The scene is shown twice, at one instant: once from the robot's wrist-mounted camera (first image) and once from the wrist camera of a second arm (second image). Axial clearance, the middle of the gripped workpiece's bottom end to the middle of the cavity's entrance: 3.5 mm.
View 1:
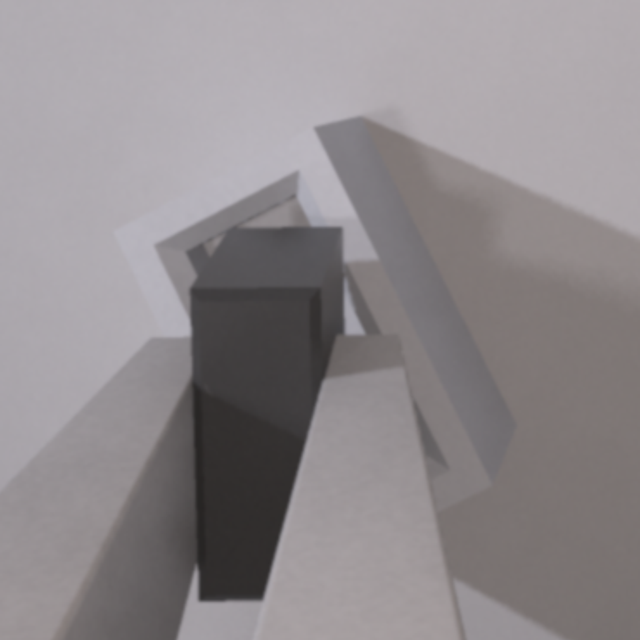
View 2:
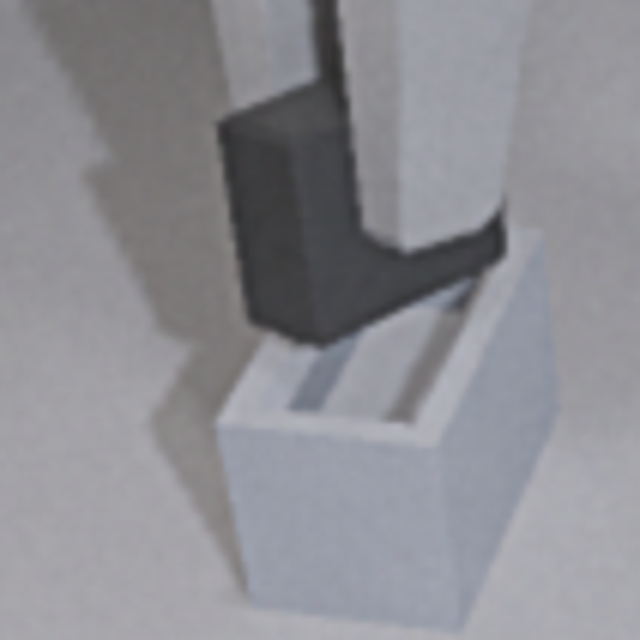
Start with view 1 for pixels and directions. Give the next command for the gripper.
Swing the gripped workpiece's tail end 6.9° left and 6.9° toward the top of the picture, pivoting on its leading end. Turn it 27.2° counterclockwise, as seen from its tail end. Then push it straight in.
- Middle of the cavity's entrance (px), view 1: (299,356)
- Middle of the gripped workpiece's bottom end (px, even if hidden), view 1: (290,360)
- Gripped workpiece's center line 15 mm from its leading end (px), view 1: (270,415)
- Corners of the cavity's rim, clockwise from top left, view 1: (179,254), (291,196), (423,460), (308,517)
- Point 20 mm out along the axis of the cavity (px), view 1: (246,401)
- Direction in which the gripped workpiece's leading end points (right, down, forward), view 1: [0.00, -0.09, 1.00]
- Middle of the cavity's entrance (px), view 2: (386,322)
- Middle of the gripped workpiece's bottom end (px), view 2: (381,296)
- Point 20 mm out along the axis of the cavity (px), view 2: (361,157)
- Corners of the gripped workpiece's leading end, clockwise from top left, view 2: (260,329), (437,244), (497,264), (320,351)
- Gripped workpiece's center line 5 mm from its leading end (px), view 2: (375,251)
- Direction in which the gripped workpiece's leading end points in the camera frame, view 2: [0.06, 0.86, 0.51]
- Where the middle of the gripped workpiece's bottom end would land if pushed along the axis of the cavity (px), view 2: (385,323)
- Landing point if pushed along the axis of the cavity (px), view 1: (298,354)
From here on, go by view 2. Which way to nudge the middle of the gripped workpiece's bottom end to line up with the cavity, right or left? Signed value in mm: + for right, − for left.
0.1
